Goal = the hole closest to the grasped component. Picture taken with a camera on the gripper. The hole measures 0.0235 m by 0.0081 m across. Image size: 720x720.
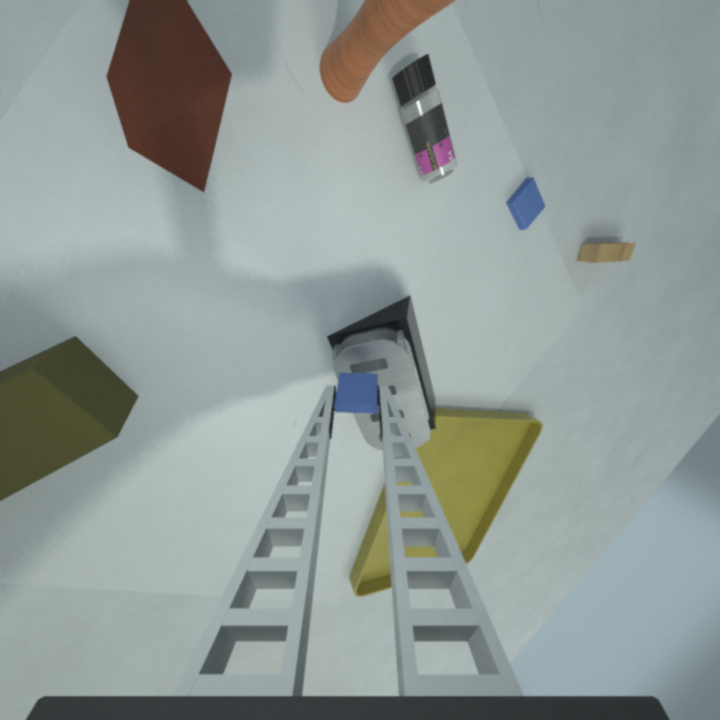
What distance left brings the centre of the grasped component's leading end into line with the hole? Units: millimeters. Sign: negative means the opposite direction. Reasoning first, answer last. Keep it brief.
Leading end at [358, 377], hole at [368, 366]
Gap along the axis ≈ 10.9 mm
Pushed straight in, it lands at [360, 366]
Its miss has a component of 8.0 px left
Scale that way ≈ 1.62 px/mm
Offset = 8.0 / 1.62 = 4.9 mm
Final answer: -4.9

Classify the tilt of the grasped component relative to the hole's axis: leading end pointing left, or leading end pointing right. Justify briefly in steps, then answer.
Leading end at [358, 377]
20 mm back along its center line: [356, 400]
If it were straight, that would be at [353, 400]
The difference has a component of 2.7 px right
At about 1.89 px/mm, that's 2.7 / 1.89 = 1.4 mm
Its rear end leans asin(1.4 / 20) = 4° that way, so its leading end points left
Final answer: Left

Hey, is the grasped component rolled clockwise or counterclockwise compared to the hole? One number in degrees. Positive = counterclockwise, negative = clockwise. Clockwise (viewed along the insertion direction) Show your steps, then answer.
Across its leading end, its midline runs from [339, 377] to [377, 377]
Matched to the hole, that would run from [340, 381] to [376, 373]
So it's rolled about 18° clockwise
Final answer: -18

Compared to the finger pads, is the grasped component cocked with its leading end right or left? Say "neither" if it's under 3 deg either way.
neither

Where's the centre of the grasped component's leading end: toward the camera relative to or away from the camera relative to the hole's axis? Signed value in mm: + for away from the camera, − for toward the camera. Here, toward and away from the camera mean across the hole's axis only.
+1.0
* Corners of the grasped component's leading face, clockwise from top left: [339, 372], [377, 373], [377, 382], [339, 381]
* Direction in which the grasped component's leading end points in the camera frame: [0.04, -0.56, 0.83]
